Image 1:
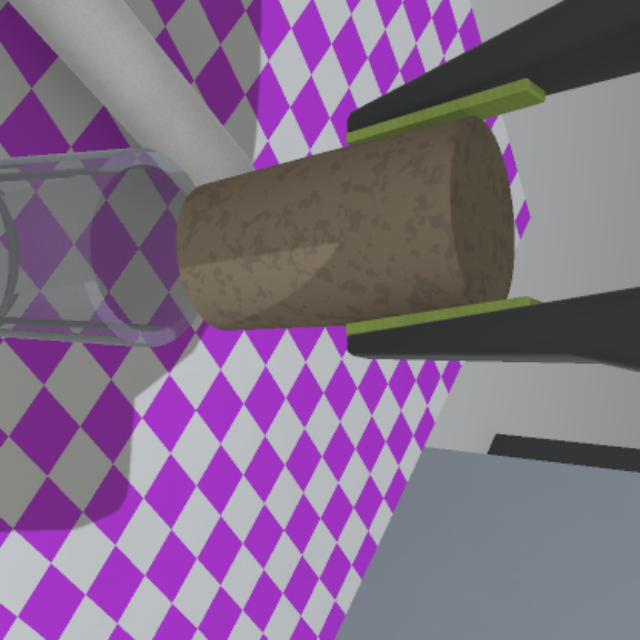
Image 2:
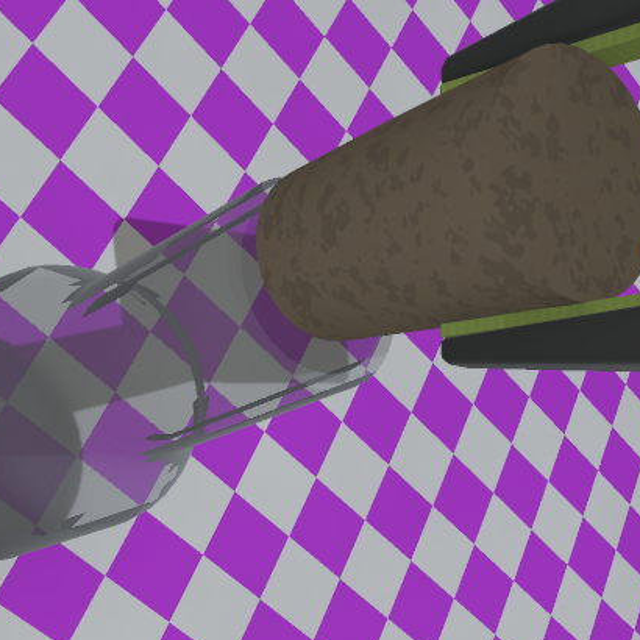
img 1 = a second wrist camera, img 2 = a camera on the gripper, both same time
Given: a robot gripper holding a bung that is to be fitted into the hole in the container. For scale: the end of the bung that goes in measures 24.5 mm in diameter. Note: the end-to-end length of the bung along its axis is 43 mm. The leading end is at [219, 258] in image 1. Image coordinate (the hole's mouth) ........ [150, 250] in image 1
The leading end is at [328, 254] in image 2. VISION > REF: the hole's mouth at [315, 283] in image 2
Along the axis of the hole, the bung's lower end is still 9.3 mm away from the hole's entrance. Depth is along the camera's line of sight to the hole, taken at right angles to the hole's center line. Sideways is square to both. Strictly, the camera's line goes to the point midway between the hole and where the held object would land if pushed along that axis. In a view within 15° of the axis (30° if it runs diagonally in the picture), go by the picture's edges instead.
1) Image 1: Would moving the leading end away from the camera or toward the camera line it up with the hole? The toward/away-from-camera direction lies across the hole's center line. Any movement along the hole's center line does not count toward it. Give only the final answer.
Toward
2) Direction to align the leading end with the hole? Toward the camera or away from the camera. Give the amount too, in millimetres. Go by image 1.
Toward, 5.4 mm
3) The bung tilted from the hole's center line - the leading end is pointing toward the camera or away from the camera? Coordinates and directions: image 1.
Toward
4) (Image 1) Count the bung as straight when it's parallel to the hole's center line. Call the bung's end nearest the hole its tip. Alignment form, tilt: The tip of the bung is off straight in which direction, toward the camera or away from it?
The tip is off straight by 6° toward the camera.
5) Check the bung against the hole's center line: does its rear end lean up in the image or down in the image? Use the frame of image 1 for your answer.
Up
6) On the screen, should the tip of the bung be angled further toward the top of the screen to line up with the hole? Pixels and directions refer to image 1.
Yes
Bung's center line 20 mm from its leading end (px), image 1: [333, 241]
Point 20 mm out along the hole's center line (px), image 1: [252, 249]
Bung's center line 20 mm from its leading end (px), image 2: [431, 222]
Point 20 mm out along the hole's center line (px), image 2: [417, 235]
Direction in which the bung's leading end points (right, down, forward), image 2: [-0.65, 0.00, 0.76]
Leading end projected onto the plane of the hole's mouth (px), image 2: [283, 276]
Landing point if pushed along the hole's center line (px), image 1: [174, 258]
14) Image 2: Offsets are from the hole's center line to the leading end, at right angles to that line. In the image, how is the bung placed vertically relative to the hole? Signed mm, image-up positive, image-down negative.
+2.7 mm
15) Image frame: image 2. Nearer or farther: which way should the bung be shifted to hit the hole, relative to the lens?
Farther
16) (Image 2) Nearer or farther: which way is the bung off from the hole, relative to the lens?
Nearer
